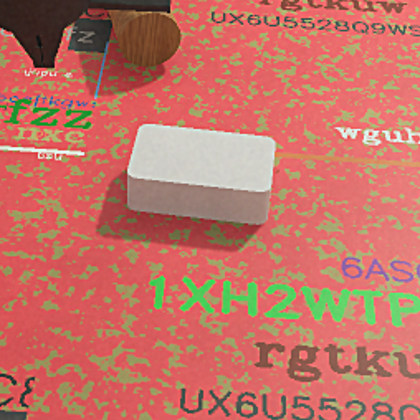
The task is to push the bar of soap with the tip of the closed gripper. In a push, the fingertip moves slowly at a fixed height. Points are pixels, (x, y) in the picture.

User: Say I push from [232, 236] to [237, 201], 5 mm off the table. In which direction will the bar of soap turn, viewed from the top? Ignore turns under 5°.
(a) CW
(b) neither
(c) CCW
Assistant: c
